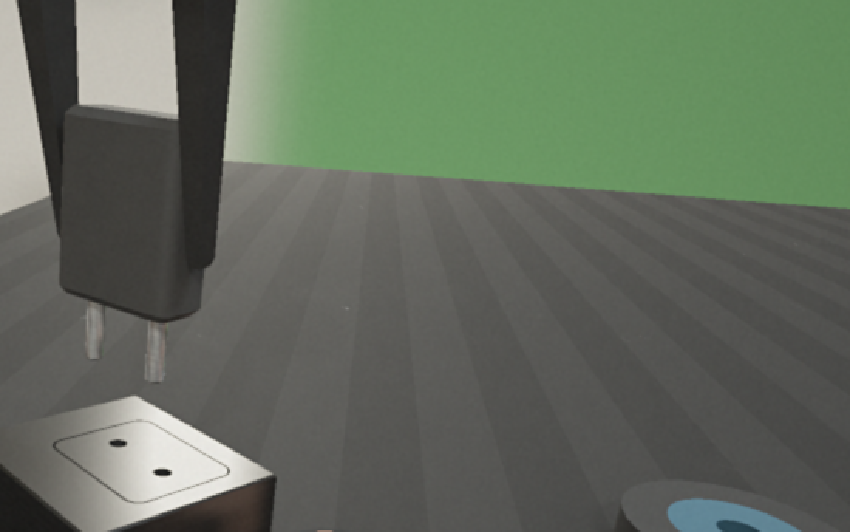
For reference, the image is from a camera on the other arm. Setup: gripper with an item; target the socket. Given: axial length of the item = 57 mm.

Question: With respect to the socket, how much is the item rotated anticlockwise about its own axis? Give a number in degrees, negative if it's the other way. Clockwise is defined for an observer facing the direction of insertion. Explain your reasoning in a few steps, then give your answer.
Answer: Across its tip, its midline runs from (87, 355) to (161, 383)
Matched to the socket, that would run from (96, 353) to (152, 385)
So it's rolled about 13° anticlockwise
Answer: 13
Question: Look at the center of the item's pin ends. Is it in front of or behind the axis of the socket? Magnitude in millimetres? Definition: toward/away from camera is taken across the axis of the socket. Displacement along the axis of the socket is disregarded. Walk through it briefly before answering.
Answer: Tip at (123, 368), socket at (139, 457)
Gap along the axis ≈ 25.1 mm
Pushed straight in, it lands at (120, 465)
Its miss has a component of 8.3 px toward the viewer
Scale that way ≈ 1.83 px/mm
Offset = 8.3 / 1.83 = 4.5 mm
Answer: 4.5 mm in front
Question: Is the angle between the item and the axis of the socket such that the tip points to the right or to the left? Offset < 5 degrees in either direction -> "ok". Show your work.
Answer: Tip at (123, 368)
50 mm back along its center line: (137, 148)
If it were straight, that would be at (129, 147)
The difference has a component of 8.2 px to the right
At about 4.73 px/mm, that's 8.2 / 4.73 = 1.7 mm
Its back end leans asin(1.7 / 50) = 2° that way, so its tip points to the left
Answer: ok
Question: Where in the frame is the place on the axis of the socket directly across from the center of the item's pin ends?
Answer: (143, 363)
